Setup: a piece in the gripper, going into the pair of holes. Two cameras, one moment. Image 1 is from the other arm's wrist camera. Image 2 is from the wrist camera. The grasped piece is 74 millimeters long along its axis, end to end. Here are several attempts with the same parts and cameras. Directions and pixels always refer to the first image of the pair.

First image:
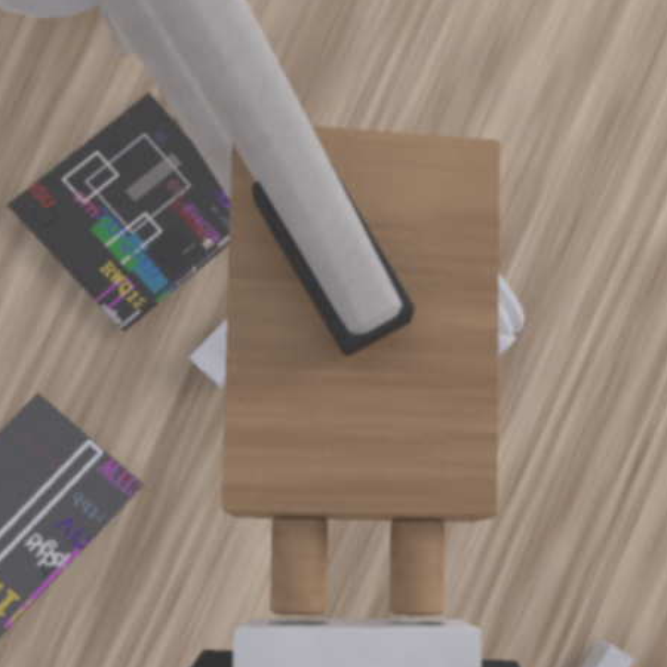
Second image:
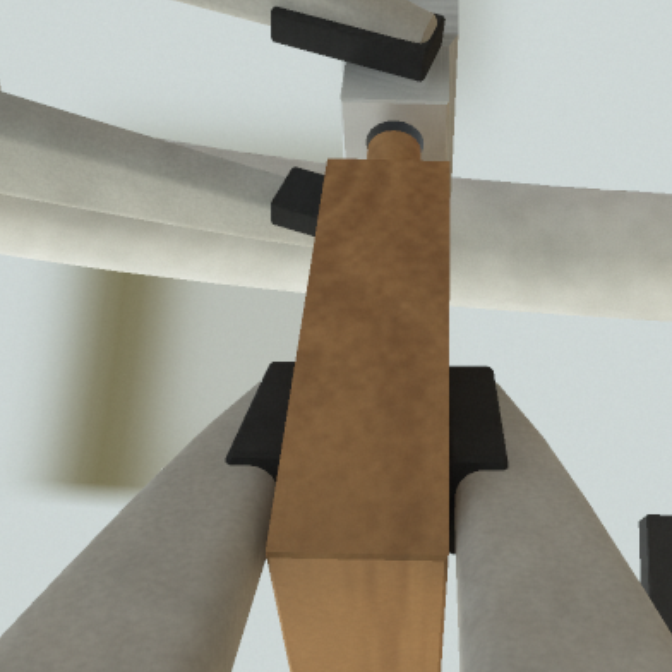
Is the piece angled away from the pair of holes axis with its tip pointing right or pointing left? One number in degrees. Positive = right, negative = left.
0
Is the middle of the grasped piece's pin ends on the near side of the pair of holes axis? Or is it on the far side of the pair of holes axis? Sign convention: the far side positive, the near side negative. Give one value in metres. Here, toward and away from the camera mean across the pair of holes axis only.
0.0000
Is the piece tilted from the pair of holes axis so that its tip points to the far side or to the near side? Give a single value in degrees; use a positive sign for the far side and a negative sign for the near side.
0
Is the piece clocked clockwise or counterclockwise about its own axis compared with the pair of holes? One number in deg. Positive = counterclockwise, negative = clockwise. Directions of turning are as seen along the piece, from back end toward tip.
0
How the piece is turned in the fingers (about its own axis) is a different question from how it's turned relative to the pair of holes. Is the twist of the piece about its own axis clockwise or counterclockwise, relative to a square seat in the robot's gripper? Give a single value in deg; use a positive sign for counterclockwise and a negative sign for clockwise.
0
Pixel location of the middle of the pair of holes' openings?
[357, 623]
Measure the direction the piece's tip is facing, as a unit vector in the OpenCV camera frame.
[-0.01, 1.00, -0.06]

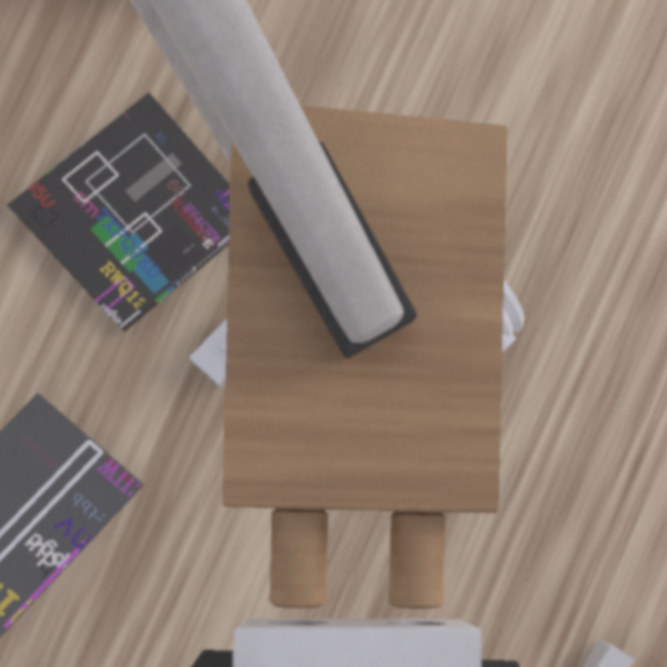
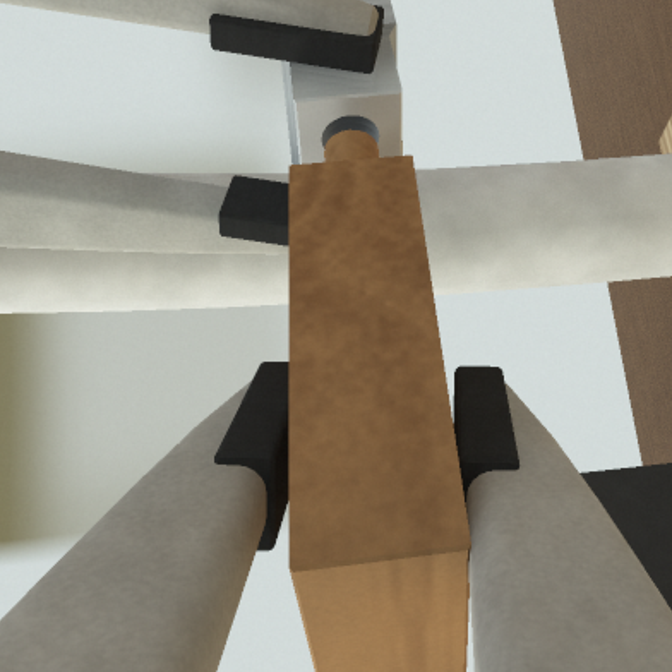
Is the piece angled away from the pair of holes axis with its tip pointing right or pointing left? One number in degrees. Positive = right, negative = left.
0
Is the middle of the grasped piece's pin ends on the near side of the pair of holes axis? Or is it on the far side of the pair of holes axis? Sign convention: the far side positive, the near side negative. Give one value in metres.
0.0001
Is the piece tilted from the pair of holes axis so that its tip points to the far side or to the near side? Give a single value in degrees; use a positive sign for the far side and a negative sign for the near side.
3
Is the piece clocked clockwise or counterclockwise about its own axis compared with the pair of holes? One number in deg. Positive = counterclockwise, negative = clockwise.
2
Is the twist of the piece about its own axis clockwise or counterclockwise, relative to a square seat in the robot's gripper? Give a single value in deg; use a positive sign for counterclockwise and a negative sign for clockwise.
2
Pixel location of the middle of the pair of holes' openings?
[357, 623]
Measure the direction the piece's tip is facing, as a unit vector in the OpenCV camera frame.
[-0.02, 1.00, -0.01]
